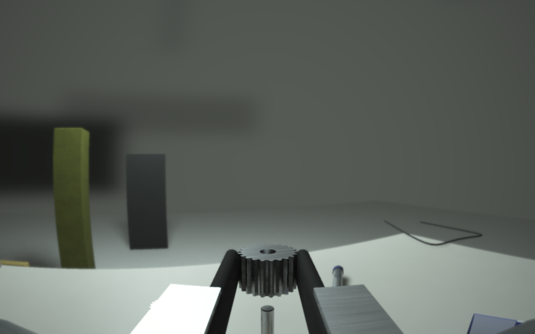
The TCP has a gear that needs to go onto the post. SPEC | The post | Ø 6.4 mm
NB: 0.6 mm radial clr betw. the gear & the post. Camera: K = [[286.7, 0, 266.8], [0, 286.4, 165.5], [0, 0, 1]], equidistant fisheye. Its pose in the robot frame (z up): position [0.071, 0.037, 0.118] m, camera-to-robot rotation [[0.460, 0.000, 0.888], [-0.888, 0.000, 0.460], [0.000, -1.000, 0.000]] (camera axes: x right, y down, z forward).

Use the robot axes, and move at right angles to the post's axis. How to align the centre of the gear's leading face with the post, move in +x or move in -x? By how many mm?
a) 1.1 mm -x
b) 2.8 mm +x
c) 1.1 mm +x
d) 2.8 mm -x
d

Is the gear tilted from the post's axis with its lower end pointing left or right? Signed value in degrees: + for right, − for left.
0

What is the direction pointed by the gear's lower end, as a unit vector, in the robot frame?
[0.00, 0.00, -1.00]

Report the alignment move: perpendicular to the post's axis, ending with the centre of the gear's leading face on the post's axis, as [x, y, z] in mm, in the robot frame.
[-2.8, -1.3, 0.0]

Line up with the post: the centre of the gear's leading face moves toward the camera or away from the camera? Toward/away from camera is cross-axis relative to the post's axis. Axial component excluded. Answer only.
toward

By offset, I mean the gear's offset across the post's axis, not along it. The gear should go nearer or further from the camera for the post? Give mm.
Nearer, 3.1 mm.
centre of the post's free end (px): [267, 307]
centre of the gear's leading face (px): [267, 285]
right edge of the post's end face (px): [273, 307]
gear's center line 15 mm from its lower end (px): [267, 255]
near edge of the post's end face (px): [267, 310]
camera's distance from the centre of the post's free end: 14.1 cm
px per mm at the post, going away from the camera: 1.0
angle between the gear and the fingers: 90°
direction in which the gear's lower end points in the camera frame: [0.00, 1.00, 0.00]
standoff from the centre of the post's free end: 10.8 mm
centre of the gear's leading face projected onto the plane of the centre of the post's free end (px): [267, 304]
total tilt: 0°
